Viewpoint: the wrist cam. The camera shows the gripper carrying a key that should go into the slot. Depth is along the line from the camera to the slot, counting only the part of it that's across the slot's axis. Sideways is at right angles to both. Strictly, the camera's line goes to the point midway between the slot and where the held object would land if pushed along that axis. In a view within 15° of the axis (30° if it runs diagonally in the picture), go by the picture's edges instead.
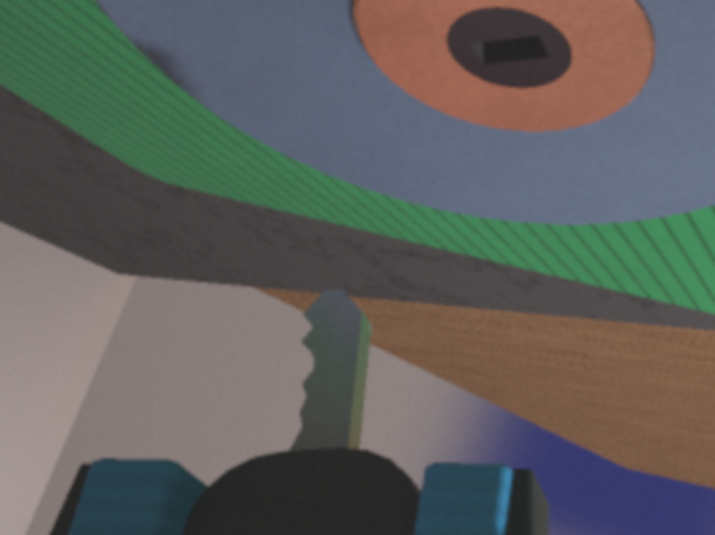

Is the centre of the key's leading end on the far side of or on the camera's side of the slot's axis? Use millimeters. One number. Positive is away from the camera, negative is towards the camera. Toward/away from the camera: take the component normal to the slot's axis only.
16.8
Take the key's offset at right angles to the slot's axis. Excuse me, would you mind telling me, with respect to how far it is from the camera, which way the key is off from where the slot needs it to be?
Too far from the camera
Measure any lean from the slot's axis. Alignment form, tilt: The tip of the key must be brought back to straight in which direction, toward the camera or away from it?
The tip must be brought back 12° toward the camera.
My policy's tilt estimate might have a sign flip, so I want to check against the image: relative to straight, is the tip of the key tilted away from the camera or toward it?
The tip is tilted away from the camera.
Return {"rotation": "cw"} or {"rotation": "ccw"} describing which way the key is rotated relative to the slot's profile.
{"rotation": "cw"}
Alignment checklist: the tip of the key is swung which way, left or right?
right
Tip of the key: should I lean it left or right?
Left.
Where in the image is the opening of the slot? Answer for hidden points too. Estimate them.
(510, 50)
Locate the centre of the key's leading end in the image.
(338, 297)
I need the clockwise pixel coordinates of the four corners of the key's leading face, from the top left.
(323, 290), (342, 289), (352, 304), (334, 305)
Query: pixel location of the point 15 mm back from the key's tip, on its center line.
(324, 415)
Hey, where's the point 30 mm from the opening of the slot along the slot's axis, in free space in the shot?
(509, 317)
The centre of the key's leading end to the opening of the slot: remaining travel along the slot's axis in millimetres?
22.8 mm
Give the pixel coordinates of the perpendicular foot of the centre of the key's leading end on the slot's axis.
(509, 251)
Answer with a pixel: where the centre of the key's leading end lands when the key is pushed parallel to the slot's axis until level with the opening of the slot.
(345, 112)
